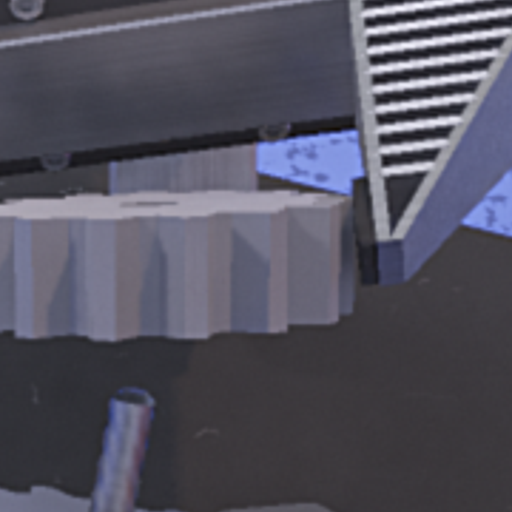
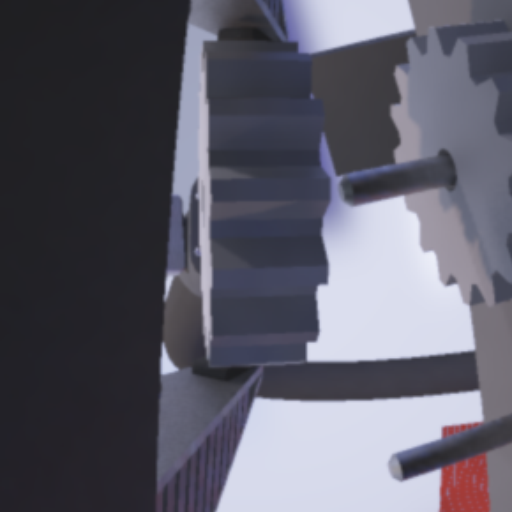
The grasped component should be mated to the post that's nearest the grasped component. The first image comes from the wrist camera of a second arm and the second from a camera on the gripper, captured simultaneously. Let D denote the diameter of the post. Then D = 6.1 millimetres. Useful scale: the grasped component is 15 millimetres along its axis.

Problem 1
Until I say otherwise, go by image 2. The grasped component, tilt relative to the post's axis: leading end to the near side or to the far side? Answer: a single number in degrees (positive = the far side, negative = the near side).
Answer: 1

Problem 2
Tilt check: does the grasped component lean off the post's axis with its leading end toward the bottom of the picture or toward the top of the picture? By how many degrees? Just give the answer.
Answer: 11° down

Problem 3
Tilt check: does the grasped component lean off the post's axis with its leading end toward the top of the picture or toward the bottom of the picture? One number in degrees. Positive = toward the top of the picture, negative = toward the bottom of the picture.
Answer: -11

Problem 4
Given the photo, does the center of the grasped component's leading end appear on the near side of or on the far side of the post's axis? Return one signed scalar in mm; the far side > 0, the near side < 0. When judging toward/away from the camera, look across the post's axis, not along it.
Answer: -4.7

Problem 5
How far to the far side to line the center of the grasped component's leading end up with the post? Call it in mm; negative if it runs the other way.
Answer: 4.7
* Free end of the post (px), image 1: (135, 390)
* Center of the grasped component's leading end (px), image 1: (149, 314)
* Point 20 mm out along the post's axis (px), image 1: (163, 244)
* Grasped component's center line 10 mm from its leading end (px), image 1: (149, 240)
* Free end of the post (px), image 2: (341, 192)
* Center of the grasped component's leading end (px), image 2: (292, 202)
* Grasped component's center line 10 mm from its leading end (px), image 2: (232, 203)
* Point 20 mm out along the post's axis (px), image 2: (231, 215)
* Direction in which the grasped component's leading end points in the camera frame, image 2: [0.99, -0.02, 0.12]
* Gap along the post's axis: 9.9 mm
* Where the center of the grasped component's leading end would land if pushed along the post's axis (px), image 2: (347, 190)
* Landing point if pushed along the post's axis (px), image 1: (136, 384)
